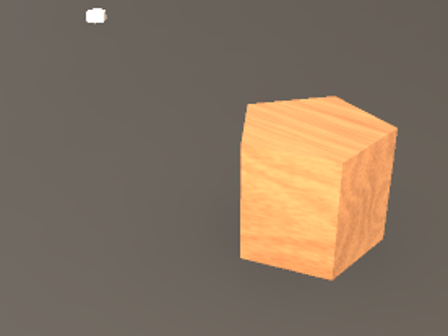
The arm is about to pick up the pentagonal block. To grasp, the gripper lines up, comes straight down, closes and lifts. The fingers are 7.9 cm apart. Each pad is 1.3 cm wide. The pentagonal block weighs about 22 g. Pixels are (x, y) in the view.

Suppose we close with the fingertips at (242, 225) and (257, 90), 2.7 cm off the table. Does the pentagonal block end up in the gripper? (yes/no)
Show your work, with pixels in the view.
Way in: clear.
The fingers overlap it by 0.7 cm from their tips.
Width at the pads: 2.9 cm
Once gripped, the pads press on it about 20° from head-on.
Weight: about 22 g
Center of mass: (308, 182), 1.5 cm horizontally from the middle of where it's gripped
The pads can hold that.
Answer: yes
